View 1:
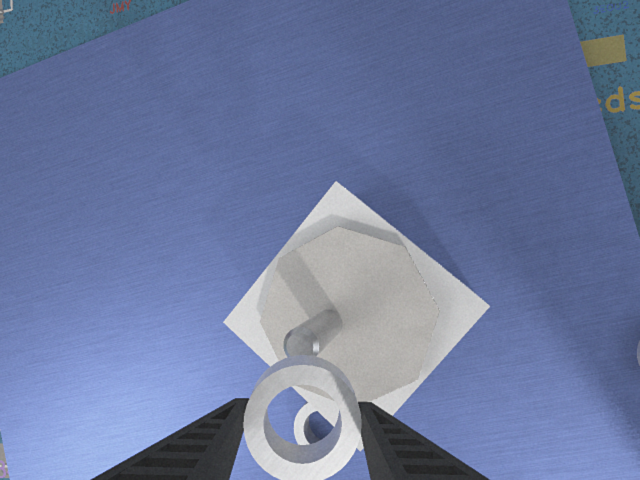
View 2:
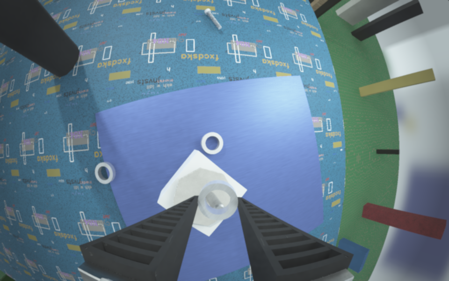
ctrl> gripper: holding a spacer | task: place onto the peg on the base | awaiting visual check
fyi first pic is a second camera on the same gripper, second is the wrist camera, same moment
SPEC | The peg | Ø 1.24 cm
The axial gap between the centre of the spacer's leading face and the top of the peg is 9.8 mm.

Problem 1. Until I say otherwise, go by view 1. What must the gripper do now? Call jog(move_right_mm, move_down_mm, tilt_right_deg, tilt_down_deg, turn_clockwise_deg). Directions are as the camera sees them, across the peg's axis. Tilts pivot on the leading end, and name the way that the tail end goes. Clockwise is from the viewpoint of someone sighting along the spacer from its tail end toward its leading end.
jog(-3.8, -16.7, -14, 0, 0)
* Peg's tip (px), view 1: (299, 346)
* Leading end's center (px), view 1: (303, 408)
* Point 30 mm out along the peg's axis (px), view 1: (269, 370)
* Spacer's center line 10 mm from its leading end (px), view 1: (302, 421)
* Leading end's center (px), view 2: (218, 197)
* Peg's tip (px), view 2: (219, 210)
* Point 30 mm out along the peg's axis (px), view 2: (228, 223)
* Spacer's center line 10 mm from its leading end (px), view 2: (217, 201)
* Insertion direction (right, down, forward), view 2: [-0.27, 0.02, 0.96]
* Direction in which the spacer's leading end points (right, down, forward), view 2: [-0.02, 0.02, 1.00]
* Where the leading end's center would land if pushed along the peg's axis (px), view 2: (215, 194)
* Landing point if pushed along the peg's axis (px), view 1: (311, 398)
